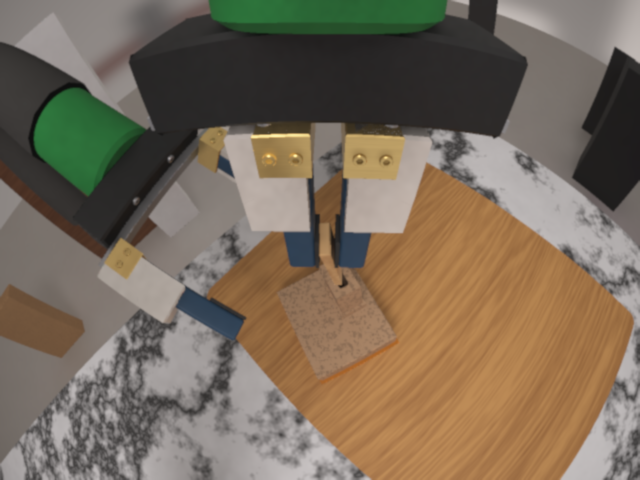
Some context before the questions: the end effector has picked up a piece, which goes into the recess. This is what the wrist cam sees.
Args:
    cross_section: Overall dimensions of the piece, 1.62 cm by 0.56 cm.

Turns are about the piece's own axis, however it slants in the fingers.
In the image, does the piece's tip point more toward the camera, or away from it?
Away
